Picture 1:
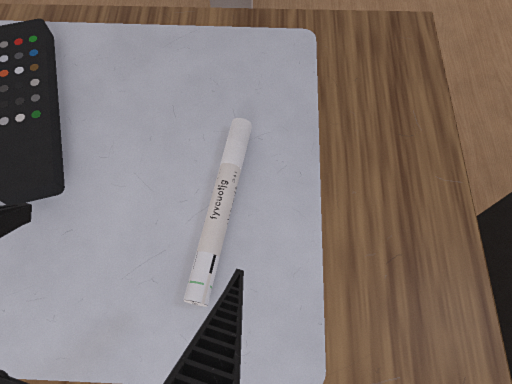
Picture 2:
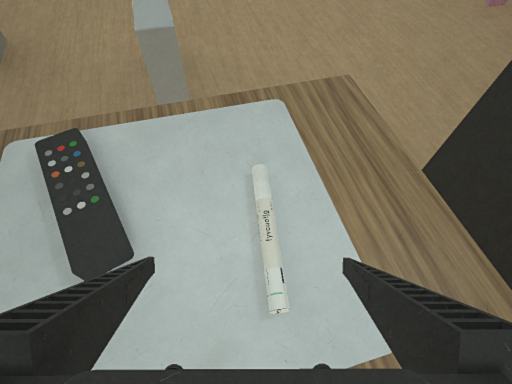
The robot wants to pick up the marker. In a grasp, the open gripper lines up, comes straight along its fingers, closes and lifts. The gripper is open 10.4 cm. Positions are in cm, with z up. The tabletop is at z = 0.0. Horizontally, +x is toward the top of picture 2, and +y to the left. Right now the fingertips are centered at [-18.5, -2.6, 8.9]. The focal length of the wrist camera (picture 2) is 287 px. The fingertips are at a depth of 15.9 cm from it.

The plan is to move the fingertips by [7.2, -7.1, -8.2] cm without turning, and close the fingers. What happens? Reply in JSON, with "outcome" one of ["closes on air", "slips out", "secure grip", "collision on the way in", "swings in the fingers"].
{"outcome": "collision on the way in"}

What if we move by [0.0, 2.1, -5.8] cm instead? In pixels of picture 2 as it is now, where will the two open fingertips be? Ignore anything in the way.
[147, 291] and [291, 292]

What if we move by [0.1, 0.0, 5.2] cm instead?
[120, 217] and [376, 219]

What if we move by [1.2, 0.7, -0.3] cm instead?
[148, 245] and [325, 246]

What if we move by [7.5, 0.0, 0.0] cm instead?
[175, 159] and [324, 161]
